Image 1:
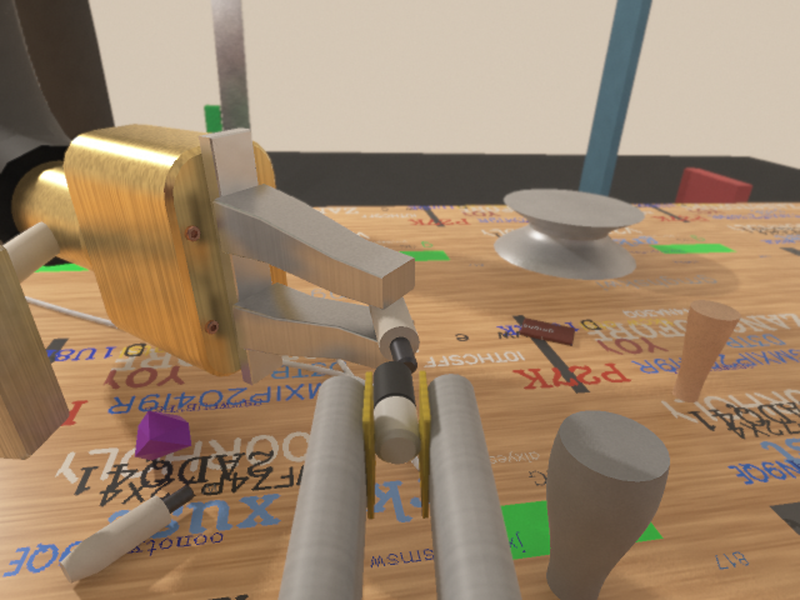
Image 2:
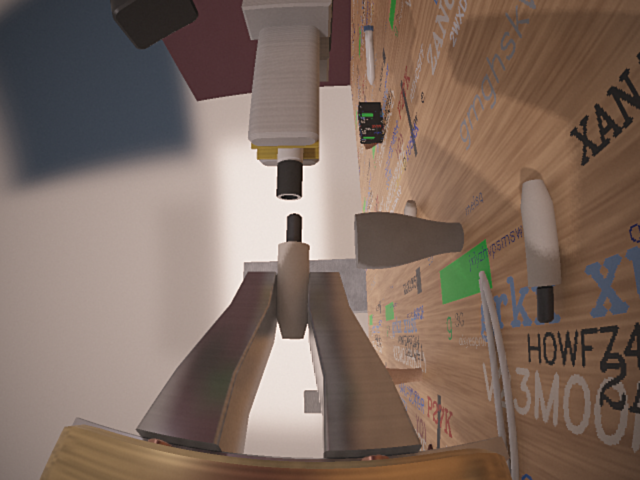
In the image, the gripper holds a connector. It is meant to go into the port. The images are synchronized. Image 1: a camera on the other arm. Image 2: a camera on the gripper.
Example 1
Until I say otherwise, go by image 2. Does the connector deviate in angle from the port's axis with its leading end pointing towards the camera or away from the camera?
away

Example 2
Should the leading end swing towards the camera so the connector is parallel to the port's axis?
yes

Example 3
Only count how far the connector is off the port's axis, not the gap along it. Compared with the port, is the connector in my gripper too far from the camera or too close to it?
It's too far from the camera.

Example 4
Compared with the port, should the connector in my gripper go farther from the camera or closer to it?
It should go closer to the camera.
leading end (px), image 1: (407, 368)
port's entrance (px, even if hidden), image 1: (392, 376)
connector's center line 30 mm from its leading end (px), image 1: (388, 309)
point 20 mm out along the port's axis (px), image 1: (389, 331)
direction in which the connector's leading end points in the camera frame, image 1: [0.16, 0.46, -0.88]
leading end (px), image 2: (294, 215)
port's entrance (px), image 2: (289, 197)
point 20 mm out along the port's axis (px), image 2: (288, 255)
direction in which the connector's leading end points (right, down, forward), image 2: [0.00, -0.96, 0.26]
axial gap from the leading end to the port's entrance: 5.4 mm
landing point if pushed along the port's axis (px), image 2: (294, 200)
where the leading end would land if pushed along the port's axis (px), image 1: (408, 381)

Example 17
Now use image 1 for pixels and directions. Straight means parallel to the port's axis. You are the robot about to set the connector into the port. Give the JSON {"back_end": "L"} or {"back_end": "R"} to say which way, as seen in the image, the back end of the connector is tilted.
{"back_end": "L"}

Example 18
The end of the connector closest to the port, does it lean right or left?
It leans right.
